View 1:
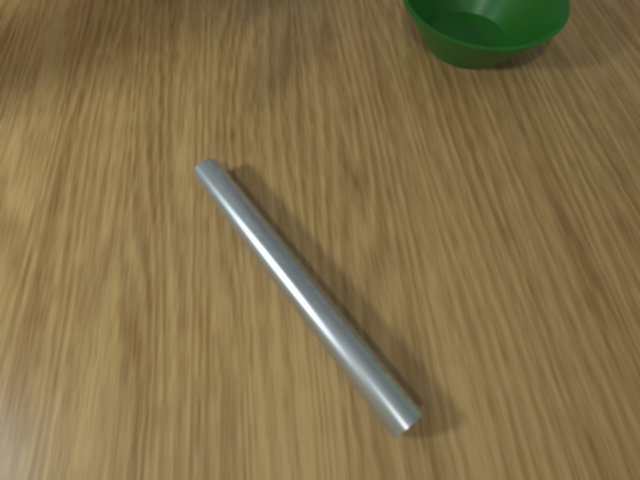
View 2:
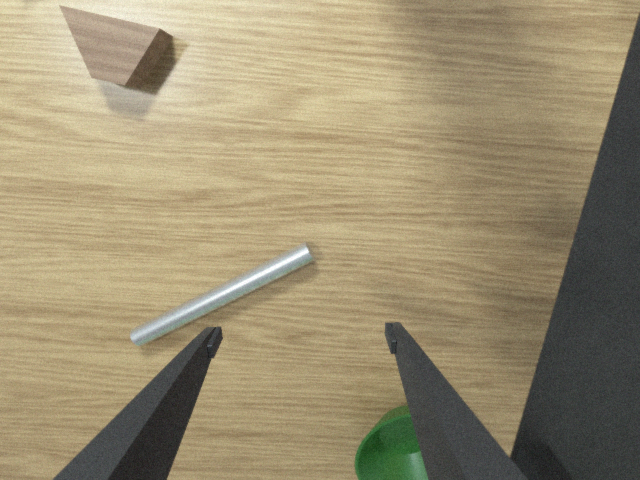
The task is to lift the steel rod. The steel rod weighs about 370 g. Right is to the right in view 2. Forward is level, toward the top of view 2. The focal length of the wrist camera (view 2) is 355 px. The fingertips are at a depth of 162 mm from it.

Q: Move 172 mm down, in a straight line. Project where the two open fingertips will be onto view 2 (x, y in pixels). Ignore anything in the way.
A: (271, 228) and (351, 226)

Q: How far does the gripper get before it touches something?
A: About 157 mm
